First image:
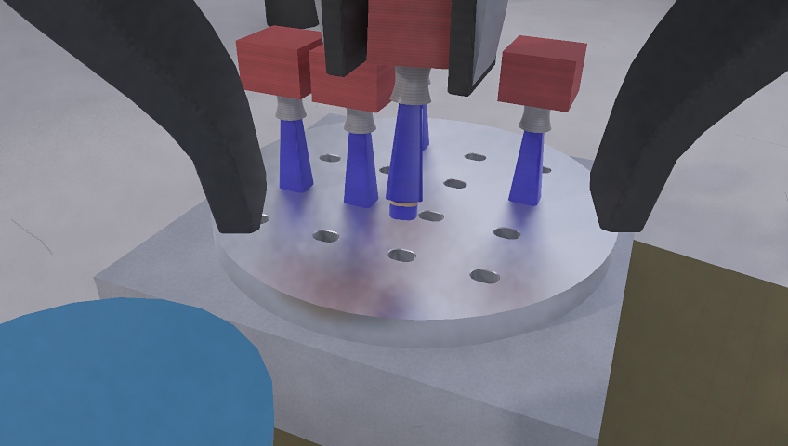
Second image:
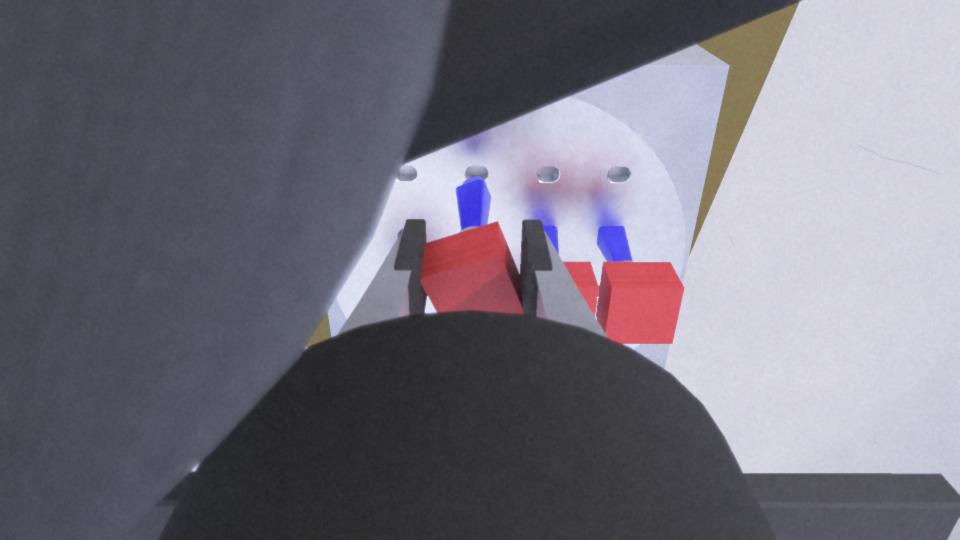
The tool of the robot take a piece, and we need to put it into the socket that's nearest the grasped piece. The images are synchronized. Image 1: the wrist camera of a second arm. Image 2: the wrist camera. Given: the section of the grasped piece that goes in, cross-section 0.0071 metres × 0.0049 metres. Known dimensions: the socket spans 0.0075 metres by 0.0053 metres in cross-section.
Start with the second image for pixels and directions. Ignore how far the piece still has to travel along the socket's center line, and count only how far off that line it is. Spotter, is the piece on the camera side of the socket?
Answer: Yes

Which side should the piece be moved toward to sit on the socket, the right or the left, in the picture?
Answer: right

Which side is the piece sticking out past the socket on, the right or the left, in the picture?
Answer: left

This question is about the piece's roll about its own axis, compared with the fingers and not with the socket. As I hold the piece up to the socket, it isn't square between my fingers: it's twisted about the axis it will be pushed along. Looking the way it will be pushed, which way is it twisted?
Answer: Counterclockwise

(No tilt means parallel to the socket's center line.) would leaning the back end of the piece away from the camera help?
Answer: no

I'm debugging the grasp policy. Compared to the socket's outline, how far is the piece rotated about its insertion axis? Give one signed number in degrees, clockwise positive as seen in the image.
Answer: -20°
